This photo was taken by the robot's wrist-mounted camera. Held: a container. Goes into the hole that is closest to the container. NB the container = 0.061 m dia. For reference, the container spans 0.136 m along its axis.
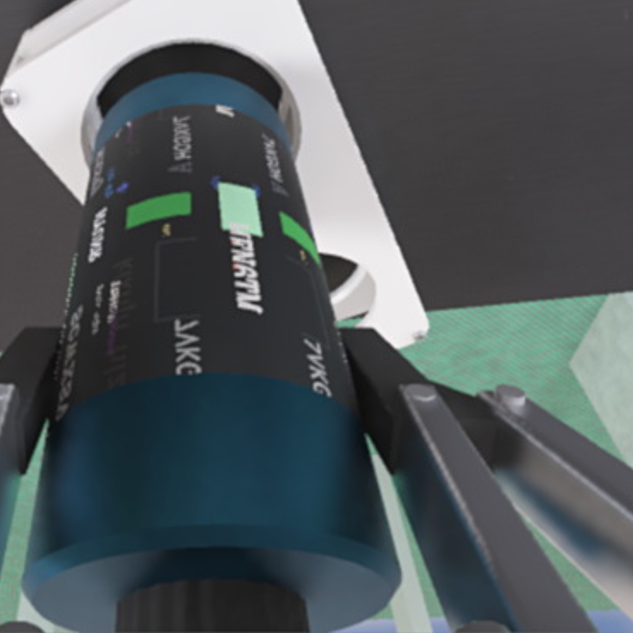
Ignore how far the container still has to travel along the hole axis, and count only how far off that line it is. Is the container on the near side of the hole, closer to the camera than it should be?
No
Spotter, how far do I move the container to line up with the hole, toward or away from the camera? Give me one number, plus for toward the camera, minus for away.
+1.4 mm
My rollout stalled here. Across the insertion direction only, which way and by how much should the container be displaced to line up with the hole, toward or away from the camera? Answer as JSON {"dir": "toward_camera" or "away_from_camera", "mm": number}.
{"dir": "toward_camera", "mm": 1.4}
